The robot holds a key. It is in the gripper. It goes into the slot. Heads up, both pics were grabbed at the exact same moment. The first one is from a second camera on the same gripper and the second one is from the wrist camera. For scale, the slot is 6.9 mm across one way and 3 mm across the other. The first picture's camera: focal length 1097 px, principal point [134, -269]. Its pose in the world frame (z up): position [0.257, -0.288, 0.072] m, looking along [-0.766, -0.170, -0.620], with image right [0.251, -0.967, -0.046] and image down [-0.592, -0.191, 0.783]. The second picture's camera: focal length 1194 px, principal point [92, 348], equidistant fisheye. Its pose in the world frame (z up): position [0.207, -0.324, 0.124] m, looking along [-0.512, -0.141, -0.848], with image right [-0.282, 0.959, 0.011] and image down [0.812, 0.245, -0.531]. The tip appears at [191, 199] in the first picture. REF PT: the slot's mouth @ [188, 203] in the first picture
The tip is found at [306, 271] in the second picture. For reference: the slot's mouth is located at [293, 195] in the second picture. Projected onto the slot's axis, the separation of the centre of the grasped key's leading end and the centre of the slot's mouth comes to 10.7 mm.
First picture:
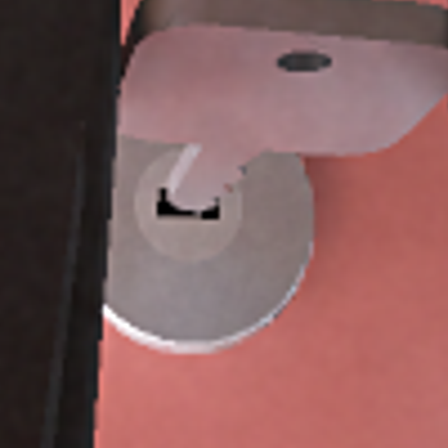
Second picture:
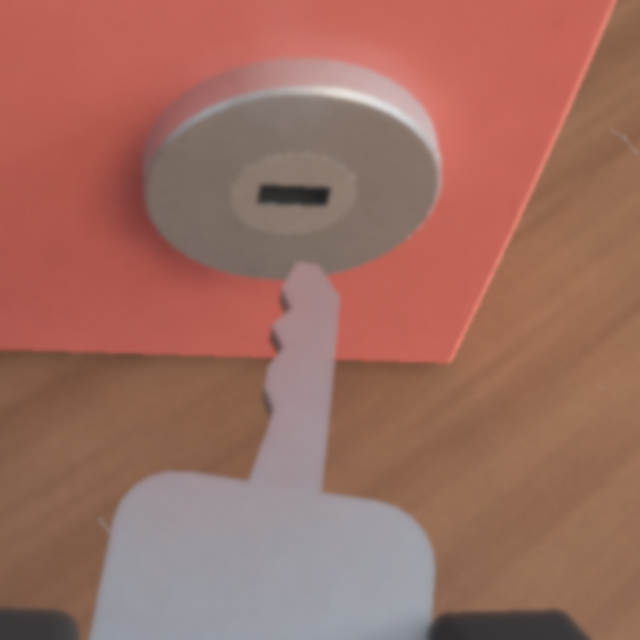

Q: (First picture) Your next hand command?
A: Swing the key's back end 9° left, pivoting on its tip. Move the key 2.5 mm up in the image. Then slide it straight in.
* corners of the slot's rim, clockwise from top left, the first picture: [158, 188], [219, 191], [219, 219], [157, 216]
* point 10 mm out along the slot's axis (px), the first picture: [191, 176]
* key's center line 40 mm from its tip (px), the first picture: [295, 50]
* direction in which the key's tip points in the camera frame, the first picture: [-0.15, 0.61, 0.78]
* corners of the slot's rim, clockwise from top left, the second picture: [259, 183], [331, 186], [326, 206], [255, 203]
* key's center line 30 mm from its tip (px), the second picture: [268, 589]
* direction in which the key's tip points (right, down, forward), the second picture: [0.19, -0.84, 0.52]
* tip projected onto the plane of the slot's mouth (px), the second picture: [297, 178]
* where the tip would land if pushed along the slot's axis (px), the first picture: [188, 227]
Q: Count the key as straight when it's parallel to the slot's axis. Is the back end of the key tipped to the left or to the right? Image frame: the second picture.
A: left
